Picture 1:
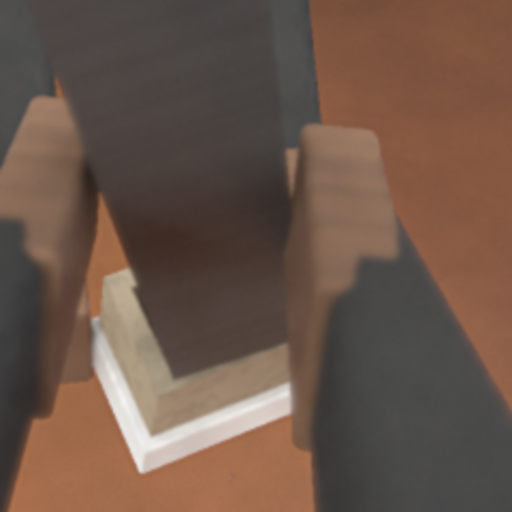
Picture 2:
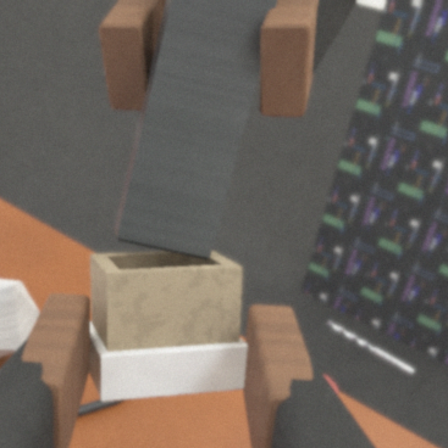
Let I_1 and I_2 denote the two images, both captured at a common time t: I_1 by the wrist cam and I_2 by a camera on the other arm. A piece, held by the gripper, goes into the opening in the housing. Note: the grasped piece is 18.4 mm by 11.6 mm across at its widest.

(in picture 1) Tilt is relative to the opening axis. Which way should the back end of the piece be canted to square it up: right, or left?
It should be canted right.
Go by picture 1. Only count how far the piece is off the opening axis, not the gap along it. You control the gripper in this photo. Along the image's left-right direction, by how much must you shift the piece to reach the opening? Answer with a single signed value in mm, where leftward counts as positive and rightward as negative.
+2.2 mm
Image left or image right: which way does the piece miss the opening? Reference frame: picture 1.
Image right
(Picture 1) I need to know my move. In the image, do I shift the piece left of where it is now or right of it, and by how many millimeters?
Left of it, 2.2 mm
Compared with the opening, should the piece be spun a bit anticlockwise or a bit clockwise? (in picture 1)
anticlockwise
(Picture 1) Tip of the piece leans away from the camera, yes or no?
Yes
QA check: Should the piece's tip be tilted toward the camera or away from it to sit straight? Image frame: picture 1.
The tip should be tilted 7.3° toward the camera.
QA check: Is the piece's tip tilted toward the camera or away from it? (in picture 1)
The tip is tilted 7.3° away from the camera.
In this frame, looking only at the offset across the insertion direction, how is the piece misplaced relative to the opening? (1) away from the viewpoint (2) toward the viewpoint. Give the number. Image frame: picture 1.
2
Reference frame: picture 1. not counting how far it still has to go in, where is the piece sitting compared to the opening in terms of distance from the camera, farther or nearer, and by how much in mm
nearer, 3.3 mm
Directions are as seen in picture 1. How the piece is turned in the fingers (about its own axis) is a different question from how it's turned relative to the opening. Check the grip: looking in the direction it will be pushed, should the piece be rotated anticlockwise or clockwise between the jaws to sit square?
It should be rotated clockwise between the jaws.
